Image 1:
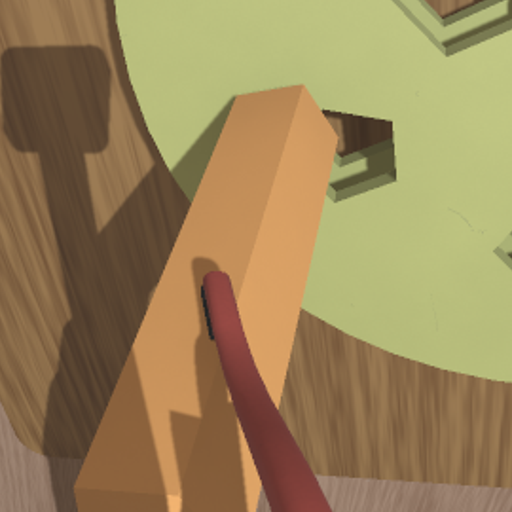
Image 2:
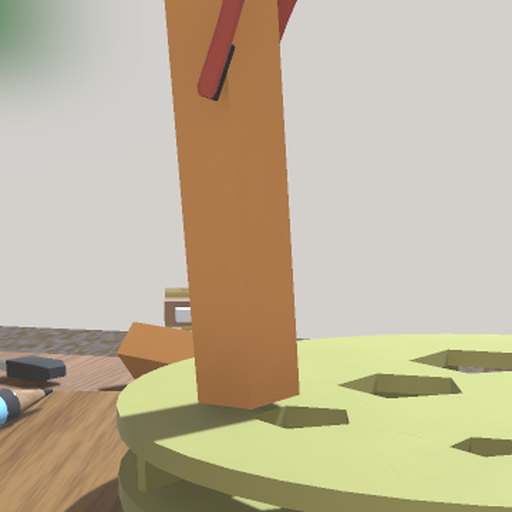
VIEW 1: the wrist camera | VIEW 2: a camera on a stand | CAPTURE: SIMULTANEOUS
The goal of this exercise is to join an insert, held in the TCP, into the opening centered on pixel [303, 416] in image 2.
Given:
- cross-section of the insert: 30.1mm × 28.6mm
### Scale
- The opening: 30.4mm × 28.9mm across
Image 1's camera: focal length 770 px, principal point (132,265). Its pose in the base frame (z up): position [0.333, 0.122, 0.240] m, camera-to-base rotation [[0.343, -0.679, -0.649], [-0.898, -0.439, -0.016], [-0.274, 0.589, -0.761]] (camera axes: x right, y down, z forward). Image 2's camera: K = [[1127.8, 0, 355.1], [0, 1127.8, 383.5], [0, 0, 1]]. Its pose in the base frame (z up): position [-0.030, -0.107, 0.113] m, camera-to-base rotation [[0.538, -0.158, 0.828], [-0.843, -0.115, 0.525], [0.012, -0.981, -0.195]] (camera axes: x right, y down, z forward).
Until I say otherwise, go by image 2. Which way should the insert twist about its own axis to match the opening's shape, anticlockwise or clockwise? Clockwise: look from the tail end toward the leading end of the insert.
Clockwise
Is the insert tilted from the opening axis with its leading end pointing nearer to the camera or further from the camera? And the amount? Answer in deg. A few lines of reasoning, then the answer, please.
If it were straight, the insert would be seen about 78° from end-on
It's seen about 73° from end-on
Its tail end leans 78 - 73 = 5° nearer to the camera, so its leading end points further from the camera
Answer: 5° further
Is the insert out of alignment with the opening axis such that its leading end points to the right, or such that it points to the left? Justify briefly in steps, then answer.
Leading end at (248,393)
50 mm back along its center line: (236,228)
If it were straight, that would be at (247,226)
The difference has a component of 10.2 px to the left
At about 3.46 px/mm, that's 10.2 / 3.46 = 2.9 mm
Its tail end leans asin(2.9 / 50) = 3° that way, so its leading end points to the right
Answer: Right
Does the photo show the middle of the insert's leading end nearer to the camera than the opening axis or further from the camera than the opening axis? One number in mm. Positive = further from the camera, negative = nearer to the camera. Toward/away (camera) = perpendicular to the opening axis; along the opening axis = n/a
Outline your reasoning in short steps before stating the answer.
Image 2: leading end at (248,393), opening at (303,416)
Image 1: leading end at (280,130), opening at (346,156)
Let g be the gap along the axis, d the offset away from image 2's camera, and s the offset to the right in image 2
s ≈ -16.3 mm
In image 2 it looks 6.8 mm out along the axis: 0.97 g + 0.22 d + 0.01 s = 6.8
In image 1 it looks -5.6 mm out along the axis: 0.48 g - 0.86 d - 0.19 s = -5.6
Solving: g = 4.3 mm, d = 12.5 mm
Answer: +12.5
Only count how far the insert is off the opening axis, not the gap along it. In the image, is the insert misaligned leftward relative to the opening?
Yes
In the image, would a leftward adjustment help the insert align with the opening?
No
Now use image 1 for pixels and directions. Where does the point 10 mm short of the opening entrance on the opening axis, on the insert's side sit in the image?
(344,173)
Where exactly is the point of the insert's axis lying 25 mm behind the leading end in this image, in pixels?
(263,182)
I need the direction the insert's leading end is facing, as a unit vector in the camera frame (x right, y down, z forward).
[0.30, -0.66, 0.69]
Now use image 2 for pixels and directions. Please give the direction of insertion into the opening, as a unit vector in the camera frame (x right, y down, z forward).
[-0.01, 0.98, 0.20]
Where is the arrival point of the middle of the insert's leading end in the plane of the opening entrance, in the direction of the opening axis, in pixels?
(248,407)
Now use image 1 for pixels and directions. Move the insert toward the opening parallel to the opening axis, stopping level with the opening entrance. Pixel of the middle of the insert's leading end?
(282,123)
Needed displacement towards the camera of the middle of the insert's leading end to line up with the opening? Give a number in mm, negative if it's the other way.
-7.0
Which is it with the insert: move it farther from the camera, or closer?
Move it farther from the camera, 7.0 mm.
